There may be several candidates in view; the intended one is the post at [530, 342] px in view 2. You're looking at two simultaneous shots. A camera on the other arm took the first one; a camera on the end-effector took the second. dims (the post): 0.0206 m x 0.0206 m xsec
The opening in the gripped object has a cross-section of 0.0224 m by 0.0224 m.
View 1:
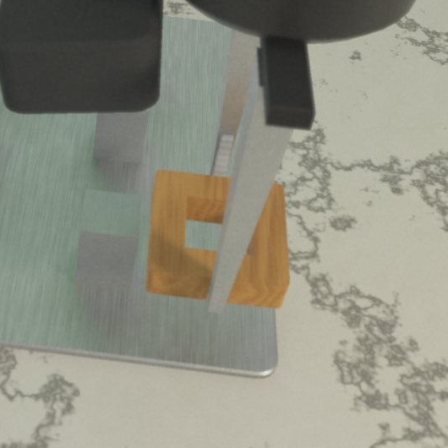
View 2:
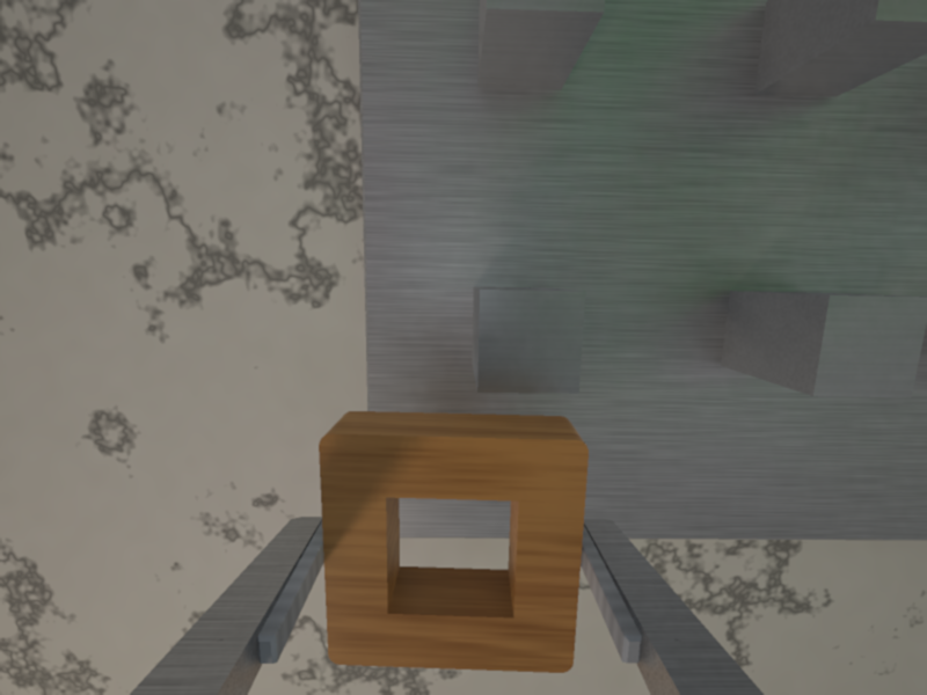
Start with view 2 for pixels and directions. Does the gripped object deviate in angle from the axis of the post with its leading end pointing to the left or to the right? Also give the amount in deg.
2° right

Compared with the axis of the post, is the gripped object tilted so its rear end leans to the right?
no
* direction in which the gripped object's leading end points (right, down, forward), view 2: [0.02, -0.17, 0.99]
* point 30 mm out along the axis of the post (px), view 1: (120, 150)

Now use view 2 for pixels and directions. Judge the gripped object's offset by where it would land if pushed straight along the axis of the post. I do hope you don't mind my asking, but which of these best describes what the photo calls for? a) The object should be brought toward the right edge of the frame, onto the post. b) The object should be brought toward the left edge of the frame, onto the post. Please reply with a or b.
a
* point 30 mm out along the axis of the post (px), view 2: (573, 380)

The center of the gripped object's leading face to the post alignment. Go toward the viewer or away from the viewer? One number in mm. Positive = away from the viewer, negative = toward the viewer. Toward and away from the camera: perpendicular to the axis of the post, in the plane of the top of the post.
-31
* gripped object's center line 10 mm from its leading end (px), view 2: (452, 551)
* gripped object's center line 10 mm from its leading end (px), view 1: (218, 229)

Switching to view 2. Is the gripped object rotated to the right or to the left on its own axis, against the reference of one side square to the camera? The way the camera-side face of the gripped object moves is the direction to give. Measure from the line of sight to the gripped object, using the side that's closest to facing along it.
left
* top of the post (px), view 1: (112, 212)
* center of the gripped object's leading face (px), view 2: (454, 518)
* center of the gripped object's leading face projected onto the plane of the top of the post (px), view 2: (454, 507)
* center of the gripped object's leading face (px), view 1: (213, 248)
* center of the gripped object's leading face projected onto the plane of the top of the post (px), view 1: (211, 256)
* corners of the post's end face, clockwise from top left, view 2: (479, 289), (585, 291), (578, 393), (477, 392)
